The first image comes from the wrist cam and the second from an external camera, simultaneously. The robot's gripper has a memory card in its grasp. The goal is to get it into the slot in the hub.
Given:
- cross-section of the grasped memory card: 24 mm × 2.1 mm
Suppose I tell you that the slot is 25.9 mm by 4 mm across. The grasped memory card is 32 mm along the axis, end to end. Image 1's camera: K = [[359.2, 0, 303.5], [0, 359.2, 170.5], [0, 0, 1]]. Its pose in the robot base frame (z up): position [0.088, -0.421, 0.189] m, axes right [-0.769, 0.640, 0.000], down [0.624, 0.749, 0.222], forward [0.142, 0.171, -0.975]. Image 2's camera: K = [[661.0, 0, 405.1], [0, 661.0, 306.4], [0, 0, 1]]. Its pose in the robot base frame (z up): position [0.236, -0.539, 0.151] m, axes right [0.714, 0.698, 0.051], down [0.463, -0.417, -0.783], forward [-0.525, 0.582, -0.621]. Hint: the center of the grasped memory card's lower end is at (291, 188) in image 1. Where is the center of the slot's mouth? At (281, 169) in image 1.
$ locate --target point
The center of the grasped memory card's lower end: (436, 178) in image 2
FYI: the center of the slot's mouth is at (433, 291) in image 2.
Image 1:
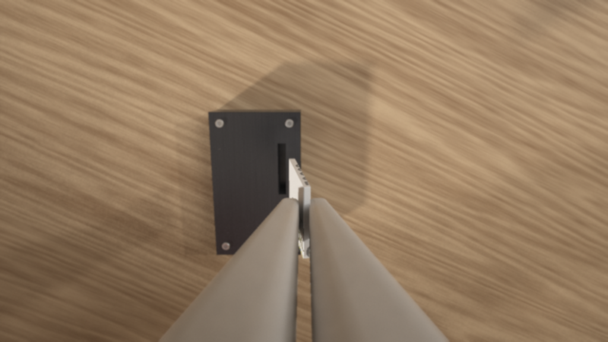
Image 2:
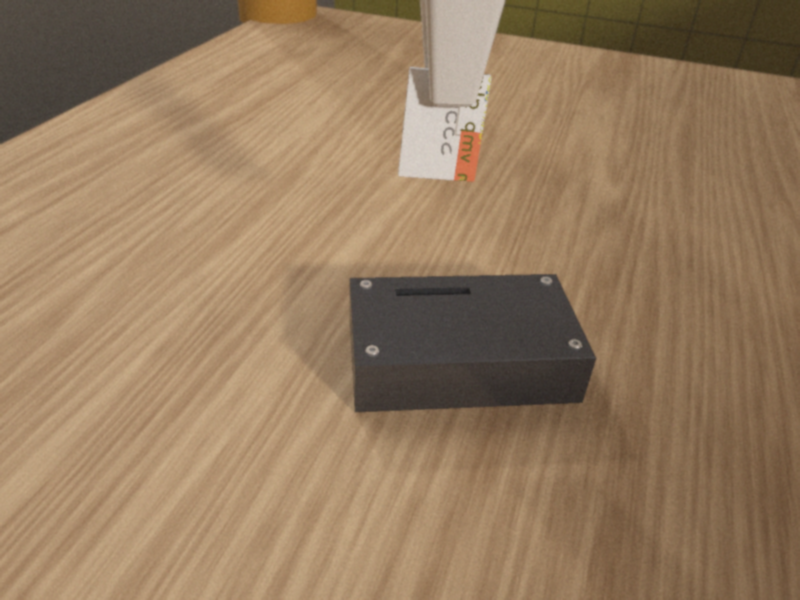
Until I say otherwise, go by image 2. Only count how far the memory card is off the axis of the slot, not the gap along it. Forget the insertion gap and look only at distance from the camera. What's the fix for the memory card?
Move it toward the camera.

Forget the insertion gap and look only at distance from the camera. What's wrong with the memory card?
Too far from the camera.

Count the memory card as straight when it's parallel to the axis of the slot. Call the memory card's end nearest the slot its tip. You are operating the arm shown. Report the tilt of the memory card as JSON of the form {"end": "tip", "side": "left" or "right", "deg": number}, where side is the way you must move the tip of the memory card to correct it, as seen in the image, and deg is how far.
{"end": "tip", "side": "right", "deg": 3}

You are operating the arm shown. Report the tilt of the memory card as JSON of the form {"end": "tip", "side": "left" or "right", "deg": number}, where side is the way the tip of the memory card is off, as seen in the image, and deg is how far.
{"end": "tip", "side": "left", "deg": 3}

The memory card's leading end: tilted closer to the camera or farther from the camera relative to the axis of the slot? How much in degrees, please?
Closer, 11°

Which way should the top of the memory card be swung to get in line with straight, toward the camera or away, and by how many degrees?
Toward the camera, 11°
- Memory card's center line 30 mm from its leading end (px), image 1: (305, 221)
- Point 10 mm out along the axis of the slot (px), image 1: (280, 173)
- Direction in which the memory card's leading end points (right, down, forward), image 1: [-0.17, -0.29, 0.94]
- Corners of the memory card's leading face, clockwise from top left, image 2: (397, 174), (472, 179), (474, 181), (398, 176)
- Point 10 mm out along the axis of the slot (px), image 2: (435, 267)
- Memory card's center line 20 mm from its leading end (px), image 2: (445, 113)
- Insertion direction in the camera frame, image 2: [-0.05, 0.78, 0.62]
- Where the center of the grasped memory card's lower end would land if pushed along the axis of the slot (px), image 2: (427, 280)
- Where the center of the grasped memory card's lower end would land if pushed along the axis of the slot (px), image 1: (294, 166)

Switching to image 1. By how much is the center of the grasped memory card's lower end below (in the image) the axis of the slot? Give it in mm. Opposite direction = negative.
-1.3

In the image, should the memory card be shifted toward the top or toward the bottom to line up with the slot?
Toward the bottom
